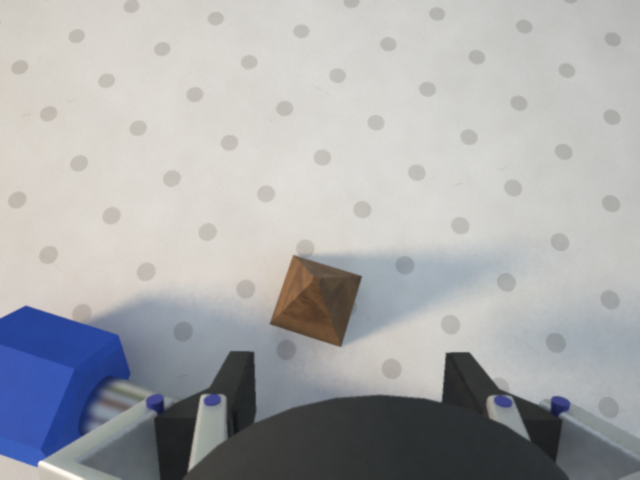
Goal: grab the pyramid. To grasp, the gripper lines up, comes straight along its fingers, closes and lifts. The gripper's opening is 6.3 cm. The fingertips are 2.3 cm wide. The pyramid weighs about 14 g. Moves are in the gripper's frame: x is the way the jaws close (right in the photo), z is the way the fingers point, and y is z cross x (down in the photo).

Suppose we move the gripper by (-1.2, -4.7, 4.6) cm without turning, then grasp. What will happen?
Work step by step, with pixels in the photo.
Open fingertips: (238, 215) and (393, 216)
Their height above the table: 4.1 cm
Way in: clear.
Between the pads: nothing. They close 0.6 cm to the side of it.
Answer: The fingers miss it, and close on air.

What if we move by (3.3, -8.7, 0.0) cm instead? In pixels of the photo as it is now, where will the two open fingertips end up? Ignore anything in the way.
(361, 113) and (581, 114)

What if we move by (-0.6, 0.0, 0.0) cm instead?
(236, 381) and (424, 382)
